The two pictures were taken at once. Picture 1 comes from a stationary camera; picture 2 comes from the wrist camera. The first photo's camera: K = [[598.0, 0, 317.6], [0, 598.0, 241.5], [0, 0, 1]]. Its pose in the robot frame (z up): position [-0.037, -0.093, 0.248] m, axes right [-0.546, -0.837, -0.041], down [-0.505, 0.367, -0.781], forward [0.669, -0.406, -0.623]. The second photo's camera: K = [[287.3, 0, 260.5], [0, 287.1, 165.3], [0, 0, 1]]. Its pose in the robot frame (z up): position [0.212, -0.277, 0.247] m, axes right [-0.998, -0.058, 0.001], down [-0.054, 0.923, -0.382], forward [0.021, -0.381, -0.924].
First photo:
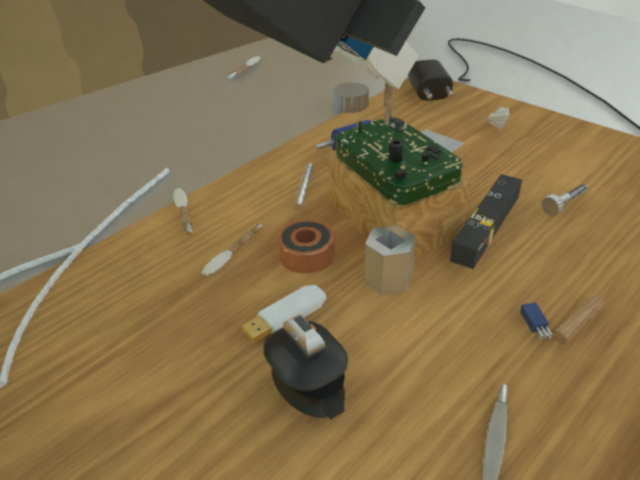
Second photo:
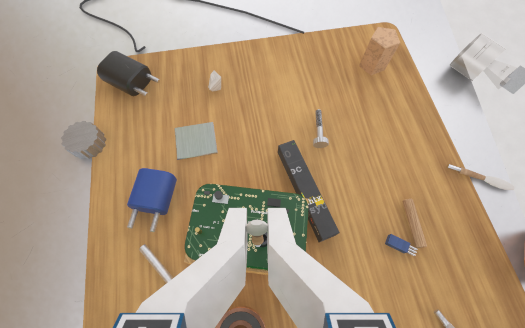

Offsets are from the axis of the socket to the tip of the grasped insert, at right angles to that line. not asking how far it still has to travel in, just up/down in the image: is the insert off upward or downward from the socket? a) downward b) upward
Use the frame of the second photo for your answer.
a
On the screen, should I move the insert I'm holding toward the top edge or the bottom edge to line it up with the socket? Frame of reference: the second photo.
top
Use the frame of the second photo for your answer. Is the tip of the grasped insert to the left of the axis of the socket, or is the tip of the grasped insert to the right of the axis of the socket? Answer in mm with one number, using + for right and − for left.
-3.1
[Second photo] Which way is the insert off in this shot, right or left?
It's off to the left.
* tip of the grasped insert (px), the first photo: (387, 123)
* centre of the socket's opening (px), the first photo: (396, 142)
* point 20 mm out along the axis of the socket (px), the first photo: (397, 112)
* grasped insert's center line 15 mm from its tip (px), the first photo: (388, 100)
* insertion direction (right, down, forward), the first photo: [0.04, 0.78, 0.62]
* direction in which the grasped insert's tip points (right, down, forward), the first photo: [0.03, 0.78, 0.62]
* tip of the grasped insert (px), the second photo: (257, 243)
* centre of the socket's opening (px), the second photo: (262, 238)
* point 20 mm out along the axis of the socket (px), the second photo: (263, 232)
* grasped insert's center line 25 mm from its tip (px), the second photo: (257, 236)
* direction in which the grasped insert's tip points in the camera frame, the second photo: [0.00, 0.39, 0.92]
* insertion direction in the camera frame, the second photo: [0.00, 0.38, 0.92]
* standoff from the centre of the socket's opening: 13.0 mm
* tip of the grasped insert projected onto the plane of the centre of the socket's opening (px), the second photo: (257, 246)
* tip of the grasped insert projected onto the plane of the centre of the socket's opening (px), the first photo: (386, 143)
